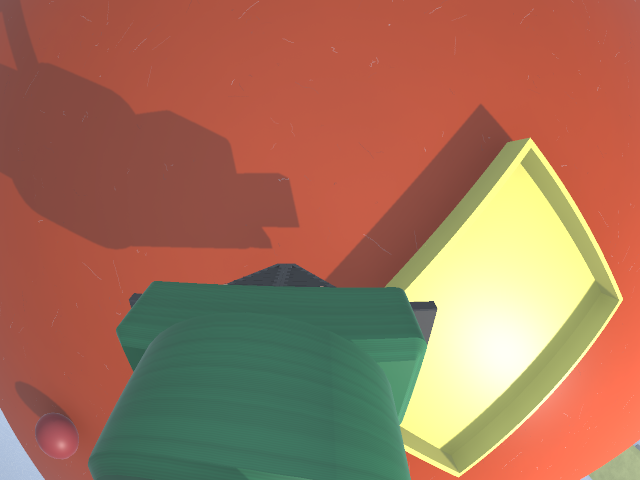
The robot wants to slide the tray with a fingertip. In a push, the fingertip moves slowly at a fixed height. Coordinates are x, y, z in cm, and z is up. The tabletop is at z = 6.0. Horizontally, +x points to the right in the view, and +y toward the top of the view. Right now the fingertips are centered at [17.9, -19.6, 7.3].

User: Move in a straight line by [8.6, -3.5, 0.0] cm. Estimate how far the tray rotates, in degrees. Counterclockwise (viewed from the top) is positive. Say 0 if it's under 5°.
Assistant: 0

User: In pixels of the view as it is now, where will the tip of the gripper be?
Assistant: [440, 324]

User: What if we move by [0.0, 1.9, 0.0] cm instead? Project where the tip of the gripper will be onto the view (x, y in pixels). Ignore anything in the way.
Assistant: [285, 229]

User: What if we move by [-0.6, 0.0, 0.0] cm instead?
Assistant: [275, 267]

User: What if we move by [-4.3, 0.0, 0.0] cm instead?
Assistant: [207, 266]

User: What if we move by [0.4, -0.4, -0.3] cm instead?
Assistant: [295, 272]

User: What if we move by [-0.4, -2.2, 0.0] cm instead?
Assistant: [280, 307]
